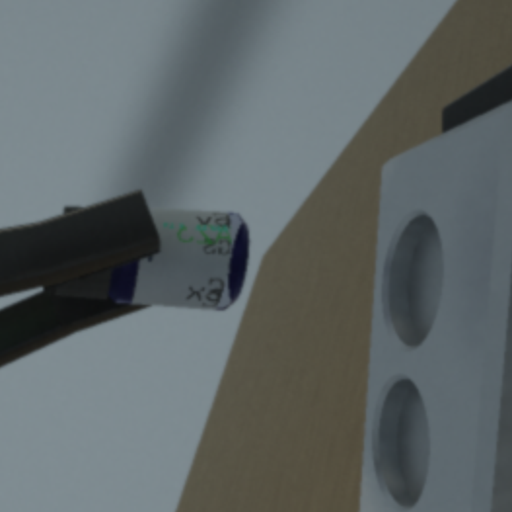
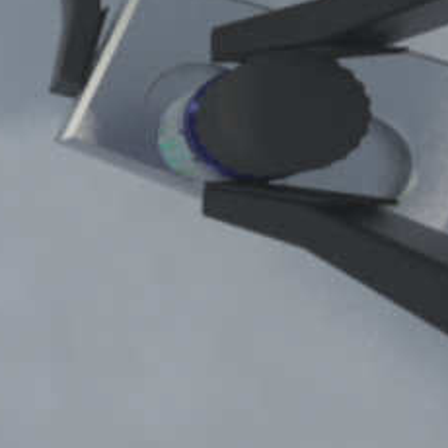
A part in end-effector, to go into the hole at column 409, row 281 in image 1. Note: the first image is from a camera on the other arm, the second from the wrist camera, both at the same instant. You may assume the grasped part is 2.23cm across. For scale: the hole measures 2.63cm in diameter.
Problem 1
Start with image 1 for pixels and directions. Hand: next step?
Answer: Swing the part's tail end 4.6° toward the bottom of the picture and 3.0° to the far side, pivoting on its leading end. Shift the part 4.2 mm toward the bottom of the picture and 11.8 mm to the near side. Then push it straight in.
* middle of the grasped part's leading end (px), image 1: [238, 262]
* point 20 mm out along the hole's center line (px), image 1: [301, 281]
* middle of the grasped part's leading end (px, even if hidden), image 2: [210, 139]
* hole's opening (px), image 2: [203, 111]
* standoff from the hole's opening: 30.4 mm
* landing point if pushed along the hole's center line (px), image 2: [165, 144]
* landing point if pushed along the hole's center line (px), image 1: [387, 261]
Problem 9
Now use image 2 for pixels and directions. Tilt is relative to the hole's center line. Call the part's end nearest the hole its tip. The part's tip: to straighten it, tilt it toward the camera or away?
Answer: Toward, by 1.9°.
